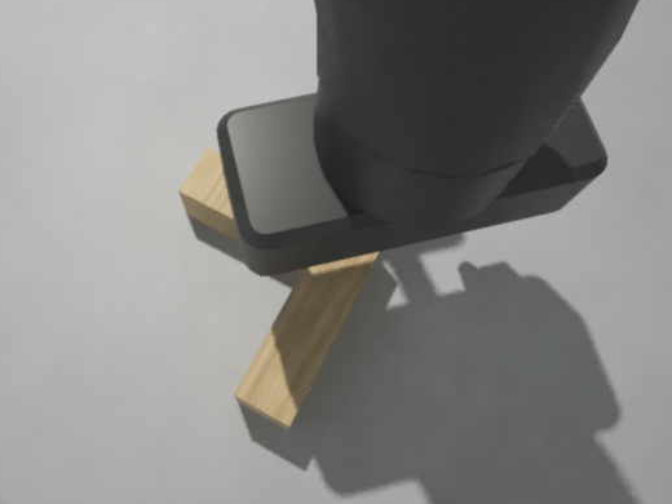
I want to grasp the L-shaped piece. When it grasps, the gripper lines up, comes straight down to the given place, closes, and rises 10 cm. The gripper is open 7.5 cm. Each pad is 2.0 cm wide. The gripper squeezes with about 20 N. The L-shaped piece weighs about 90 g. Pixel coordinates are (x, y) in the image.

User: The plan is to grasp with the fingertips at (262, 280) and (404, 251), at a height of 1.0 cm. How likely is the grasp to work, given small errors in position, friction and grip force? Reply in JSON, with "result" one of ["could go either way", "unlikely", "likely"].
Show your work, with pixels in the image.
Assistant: Way in: clear.
The fingers overlap it by 2.1 cm from their tips.
Width at the pads: 5.4 cm
Once gripped, the pads press on it about 20° from head-on.
Weight: about 90 g
Center of mass: (288, 272), 2.4 cm horizontally from the middle of where it's gripped
The pads can hold that.
Answer: {"result": "likely"}
